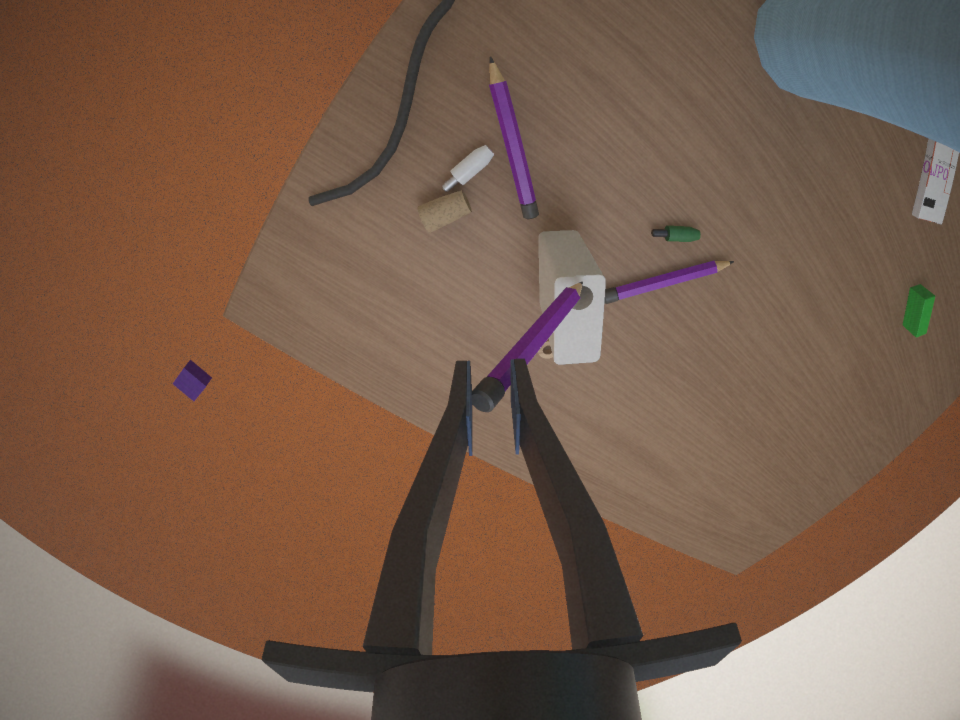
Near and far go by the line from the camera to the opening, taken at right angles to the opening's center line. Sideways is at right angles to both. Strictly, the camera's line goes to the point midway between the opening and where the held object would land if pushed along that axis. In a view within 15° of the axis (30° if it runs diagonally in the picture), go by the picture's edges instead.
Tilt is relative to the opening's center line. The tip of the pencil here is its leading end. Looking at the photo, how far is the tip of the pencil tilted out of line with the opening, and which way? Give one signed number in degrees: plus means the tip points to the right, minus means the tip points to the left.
30°

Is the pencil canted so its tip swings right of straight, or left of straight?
Right

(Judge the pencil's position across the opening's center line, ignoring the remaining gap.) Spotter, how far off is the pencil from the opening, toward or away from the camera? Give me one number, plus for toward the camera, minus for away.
+8.5 mm

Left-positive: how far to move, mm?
4.5 mm

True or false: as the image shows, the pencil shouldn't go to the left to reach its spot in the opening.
False

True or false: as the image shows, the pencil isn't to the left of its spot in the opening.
True
